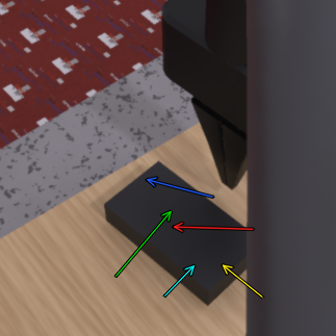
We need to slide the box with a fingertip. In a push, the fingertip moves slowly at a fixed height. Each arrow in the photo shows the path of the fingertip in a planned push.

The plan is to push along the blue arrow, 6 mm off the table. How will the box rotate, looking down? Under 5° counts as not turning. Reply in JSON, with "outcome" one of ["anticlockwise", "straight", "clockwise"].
{"outcome": "anticlockwise"}
